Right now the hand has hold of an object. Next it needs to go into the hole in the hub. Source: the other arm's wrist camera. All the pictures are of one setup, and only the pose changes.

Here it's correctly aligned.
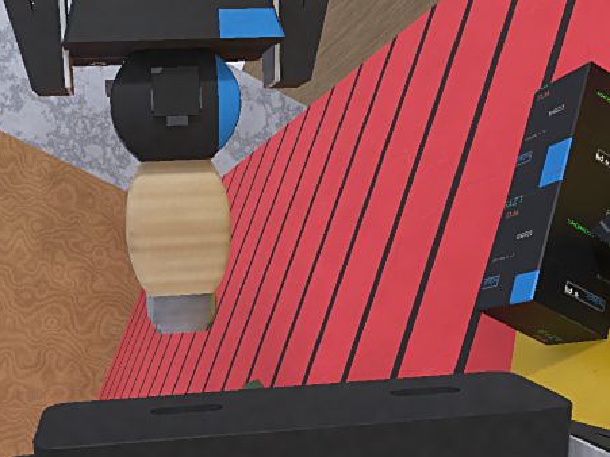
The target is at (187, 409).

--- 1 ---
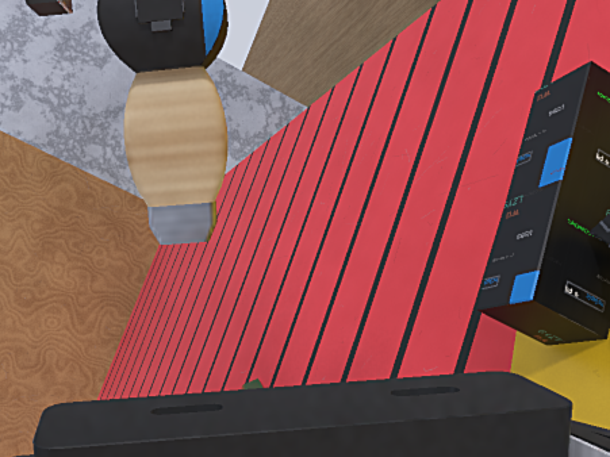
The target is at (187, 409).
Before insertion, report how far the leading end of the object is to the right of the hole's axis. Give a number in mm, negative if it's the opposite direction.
0.9
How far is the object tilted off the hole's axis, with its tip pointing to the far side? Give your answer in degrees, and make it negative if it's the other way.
0
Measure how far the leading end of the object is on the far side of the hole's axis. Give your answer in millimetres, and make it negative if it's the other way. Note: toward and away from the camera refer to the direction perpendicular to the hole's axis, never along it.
5.3
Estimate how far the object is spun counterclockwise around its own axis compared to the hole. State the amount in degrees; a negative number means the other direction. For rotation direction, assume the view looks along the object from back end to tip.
-11
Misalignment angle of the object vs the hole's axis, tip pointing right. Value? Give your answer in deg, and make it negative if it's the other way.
2
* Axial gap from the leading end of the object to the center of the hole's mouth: 27.3 mm

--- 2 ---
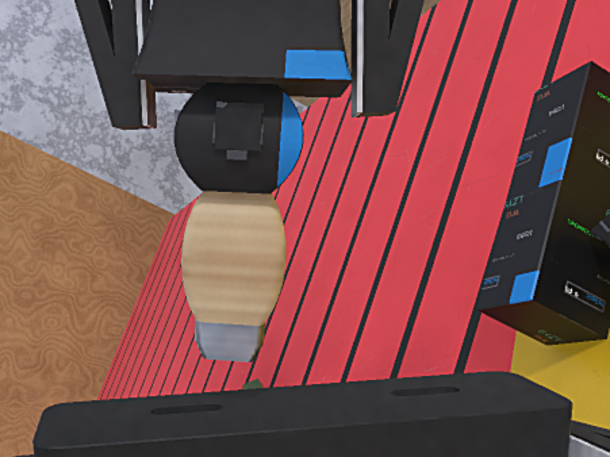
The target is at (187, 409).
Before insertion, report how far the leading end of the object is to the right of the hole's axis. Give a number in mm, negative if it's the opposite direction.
7.1
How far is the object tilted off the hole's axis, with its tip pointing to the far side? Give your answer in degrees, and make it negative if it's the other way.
0
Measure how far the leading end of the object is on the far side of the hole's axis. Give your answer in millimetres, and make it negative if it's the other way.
0.4
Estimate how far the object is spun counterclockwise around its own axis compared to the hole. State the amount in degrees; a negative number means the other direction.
-13
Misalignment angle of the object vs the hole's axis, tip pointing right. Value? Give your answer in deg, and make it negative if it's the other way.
-5
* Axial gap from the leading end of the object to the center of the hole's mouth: 8.3 mm

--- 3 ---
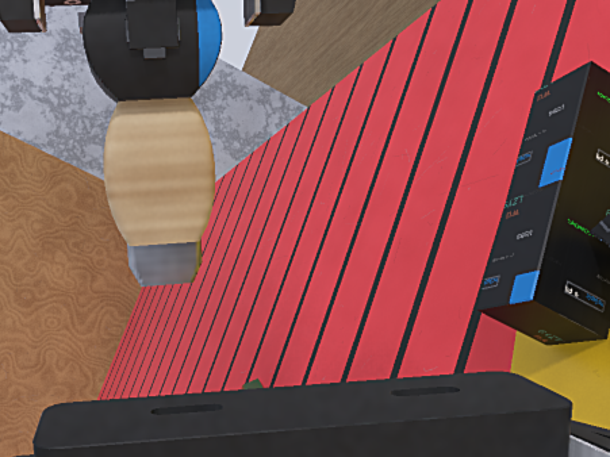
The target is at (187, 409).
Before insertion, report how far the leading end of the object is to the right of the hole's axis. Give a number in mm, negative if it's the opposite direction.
-2.2
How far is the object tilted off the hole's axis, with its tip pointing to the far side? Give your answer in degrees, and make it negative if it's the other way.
0
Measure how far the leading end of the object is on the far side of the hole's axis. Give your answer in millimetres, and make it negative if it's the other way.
-3.8
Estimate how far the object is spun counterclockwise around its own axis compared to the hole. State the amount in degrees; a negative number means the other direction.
0
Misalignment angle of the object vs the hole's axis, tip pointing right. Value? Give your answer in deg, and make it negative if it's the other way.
1
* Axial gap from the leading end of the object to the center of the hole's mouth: 21.9 mm

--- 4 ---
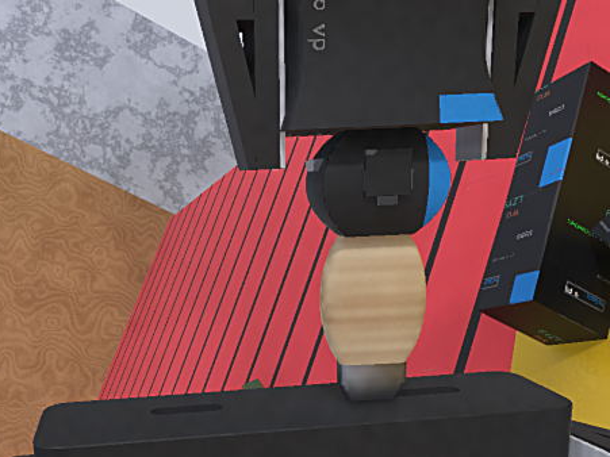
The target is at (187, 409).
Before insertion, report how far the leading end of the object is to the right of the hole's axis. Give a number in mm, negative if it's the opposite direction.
30.4
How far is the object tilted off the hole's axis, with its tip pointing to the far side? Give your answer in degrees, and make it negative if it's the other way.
0
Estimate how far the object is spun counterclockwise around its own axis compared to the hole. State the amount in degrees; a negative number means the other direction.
-4
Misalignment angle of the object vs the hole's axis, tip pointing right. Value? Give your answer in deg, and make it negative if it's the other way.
0
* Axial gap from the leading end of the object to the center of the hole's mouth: 0.9 mm

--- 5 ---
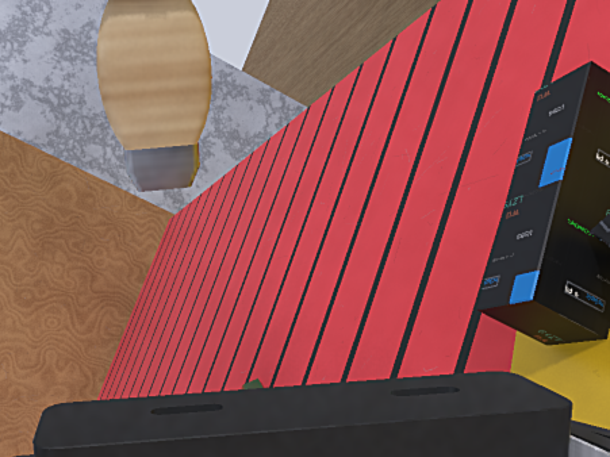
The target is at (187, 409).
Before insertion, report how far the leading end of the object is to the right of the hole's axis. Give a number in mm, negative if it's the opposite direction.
-1.8
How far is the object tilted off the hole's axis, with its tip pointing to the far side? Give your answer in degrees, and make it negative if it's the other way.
7
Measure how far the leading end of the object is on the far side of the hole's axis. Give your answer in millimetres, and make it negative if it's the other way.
-1.4
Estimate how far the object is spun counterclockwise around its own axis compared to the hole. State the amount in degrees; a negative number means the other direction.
0
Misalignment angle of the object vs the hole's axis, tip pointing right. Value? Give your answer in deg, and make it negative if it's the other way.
2
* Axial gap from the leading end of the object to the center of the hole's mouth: 36.3 mm

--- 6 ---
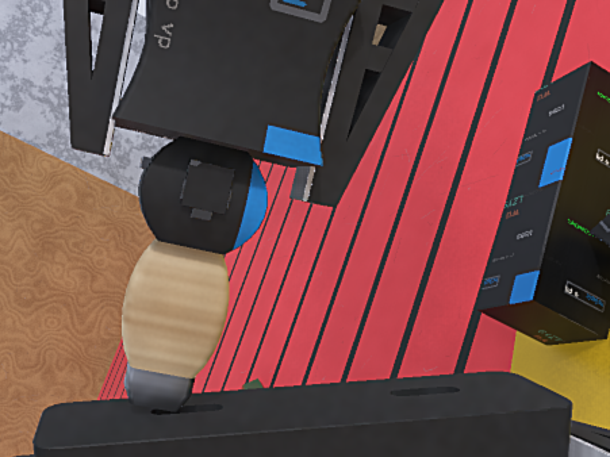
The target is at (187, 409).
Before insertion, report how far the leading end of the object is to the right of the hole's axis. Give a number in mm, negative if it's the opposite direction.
-5.5
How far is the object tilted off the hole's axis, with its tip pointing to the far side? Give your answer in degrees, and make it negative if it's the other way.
0
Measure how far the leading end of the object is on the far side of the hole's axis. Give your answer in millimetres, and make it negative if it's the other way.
-1.2
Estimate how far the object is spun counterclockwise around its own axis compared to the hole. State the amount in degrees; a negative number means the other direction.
0
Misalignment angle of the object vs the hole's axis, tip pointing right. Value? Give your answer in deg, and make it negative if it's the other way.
-15
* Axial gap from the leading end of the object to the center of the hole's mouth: 1.2 mm
